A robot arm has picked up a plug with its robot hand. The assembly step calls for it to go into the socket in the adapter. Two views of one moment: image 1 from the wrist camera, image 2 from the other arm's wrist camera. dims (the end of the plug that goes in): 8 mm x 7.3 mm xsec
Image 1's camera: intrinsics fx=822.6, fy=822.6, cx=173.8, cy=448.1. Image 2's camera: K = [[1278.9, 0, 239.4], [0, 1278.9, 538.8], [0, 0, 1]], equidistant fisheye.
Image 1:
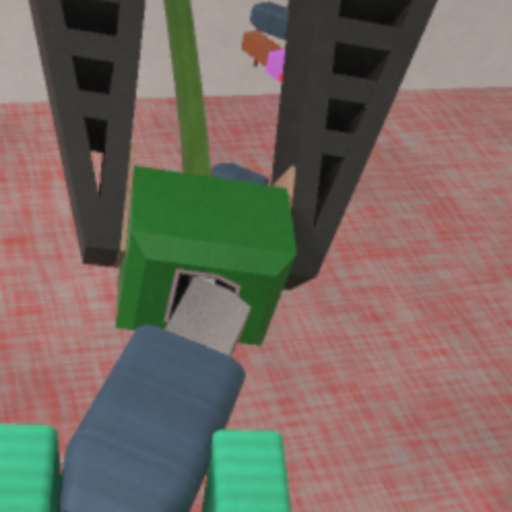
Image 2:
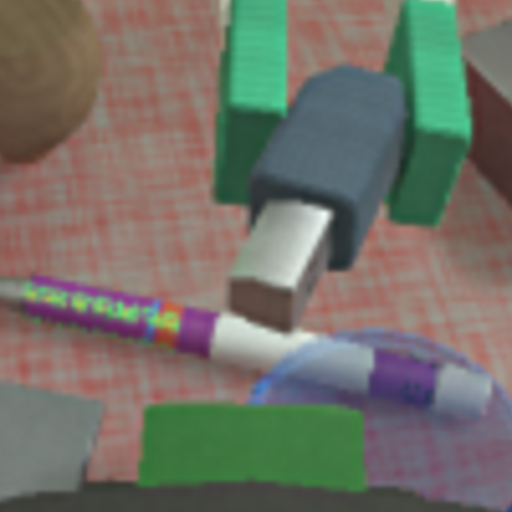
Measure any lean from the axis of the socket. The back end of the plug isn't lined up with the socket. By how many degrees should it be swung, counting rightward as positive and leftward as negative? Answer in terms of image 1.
+19.7°
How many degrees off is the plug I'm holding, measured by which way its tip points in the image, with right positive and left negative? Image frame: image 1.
19.7°
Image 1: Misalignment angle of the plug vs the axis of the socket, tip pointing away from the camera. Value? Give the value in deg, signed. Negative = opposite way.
6.1
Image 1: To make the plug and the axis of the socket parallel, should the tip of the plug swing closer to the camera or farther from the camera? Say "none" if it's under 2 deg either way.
closer
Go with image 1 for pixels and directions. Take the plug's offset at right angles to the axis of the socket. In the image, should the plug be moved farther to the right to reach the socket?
No
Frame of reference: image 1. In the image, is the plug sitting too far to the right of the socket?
Yes
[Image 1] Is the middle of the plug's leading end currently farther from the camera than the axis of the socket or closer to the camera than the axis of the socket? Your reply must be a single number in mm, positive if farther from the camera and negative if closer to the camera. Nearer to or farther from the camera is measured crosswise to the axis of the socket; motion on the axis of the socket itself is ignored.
-8
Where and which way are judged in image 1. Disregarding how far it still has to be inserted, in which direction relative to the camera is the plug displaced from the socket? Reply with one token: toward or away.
toward
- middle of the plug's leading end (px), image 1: (216, 311)
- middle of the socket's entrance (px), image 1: (202, 300)
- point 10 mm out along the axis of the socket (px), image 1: (204, 355)
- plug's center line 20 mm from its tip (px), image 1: (157, 429)
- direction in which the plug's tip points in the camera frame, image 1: [0.34, -0.71, 0.62]
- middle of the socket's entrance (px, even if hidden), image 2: (253, 435)
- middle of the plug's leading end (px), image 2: (259, 304)
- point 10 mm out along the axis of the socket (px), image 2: (255, 359)
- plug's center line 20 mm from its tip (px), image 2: (324, 178)
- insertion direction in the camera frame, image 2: [-0.03, 0.87, -0.49]
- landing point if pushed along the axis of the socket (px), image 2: (257, 388)
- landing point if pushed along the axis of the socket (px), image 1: (213, 251)
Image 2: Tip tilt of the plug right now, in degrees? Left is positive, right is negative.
+20.5°
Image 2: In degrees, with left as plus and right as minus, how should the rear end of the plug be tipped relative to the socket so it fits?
+20.5°
